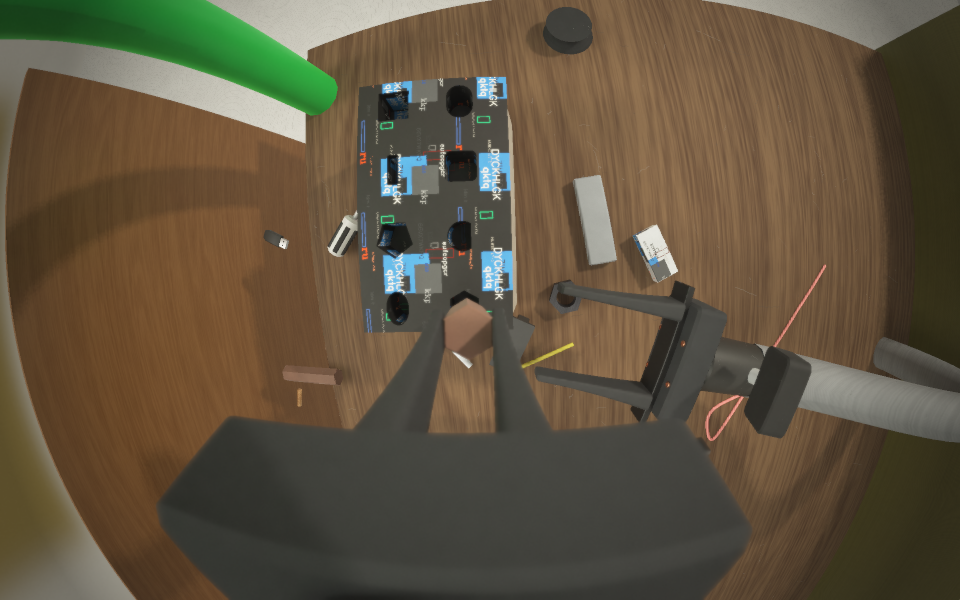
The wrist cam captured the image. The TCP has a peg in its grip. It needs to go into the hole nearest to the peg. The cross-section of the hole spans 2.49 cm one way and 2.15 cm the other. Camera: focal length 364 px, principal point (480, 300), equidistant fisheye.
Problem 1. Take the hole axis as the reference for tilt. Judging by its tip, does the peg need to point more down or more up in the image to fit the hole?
up
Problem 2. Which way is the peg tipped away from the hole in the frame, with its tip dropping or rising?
dropping
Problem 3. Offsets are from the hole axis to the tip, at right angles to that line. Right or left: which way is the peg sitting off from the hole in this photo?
right
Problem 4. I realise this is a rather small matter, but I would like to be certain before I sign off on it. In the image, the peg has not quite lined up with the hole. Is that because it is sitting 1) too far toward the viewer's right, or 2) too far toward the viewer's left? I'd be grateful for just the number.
1
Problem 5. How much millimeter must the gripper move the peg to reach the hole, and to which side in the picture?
2.7 mm to the left
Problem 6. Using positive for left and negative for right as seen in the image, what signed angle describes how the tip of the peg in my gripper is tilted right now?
2°
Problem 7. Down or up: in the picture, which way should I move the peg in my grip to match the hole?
up
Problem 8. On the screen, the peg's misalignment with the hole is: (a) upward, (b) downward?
(b) downward
